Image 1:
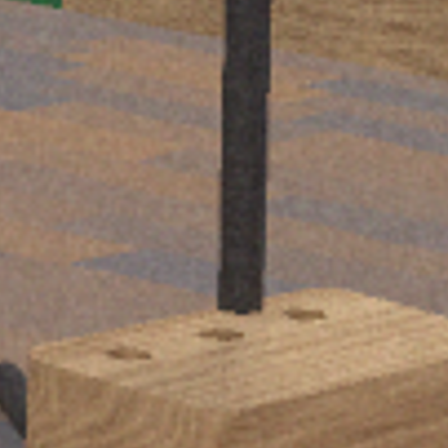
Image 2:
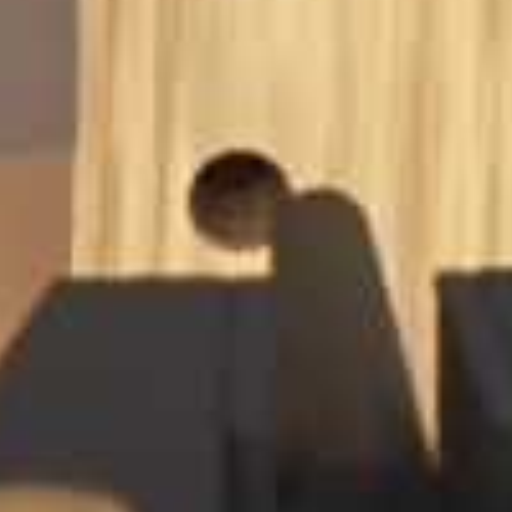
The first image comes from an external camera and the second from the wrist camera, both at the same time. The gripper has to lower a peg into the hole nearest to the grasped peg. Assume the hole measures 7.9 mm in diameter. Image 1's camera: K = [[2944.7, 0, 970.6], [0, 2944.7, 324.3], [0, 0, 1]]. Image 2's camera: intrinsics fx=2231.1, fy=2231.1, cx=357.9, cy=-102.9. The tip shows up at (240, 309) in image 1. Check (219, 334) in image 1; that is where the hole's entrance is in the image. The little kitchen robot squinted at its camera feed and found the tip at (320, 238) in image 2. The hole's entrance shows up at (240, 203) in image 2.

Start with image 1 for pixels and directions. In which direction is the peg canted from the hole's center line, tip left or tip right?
Right

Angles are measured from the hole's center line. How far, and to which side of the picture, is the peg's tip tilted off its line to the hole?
2° to the right

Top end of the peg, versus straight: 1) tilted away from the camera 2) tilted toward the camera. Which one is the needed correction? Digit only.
2

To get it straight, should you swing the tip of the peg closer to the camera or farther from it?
farther

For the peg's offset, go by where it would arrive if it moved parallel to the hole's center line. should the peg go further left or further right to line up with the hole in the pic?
further left

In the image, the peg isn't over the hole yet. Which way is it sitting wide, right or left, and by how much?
Right, 3.2 mm

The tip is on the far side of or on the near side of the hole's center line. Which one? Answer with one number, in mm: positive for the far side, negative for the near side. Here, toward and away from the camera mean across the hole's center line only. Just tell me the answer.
-4.9

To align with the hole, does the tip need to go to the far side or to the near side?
Far side

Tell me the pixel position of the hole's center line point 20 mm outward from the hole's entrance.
(225, 219)

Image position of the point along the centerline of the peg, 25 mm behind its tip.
(244, 162)

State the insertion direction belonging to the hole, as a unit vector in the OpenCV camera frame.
[-0.11, 0.96, 0.24]

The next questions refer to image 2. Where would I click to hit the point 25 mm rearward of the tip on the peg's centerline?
(331, 316)

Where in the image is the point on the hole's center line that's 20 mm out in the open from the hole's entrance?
(250, 257)

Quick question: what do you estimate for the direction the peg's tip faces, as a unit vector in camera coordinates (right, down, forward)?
[-0.04, -0.04, 1.00]

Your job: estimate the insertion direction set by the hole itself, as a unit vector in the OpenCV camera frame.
[-0.09, -0.04, 1.00]

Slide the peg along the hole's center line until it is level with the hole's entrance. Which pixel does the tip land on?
(315, 223)

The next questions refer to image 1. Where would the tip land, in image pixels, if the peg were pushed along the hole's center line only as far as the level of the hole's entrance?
(239, 342)

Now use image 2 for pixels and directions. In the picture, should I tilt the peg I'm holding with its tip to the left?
Yes

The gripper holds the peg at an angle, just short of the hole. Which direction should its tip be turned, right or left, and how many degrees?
Left, 2 degrees
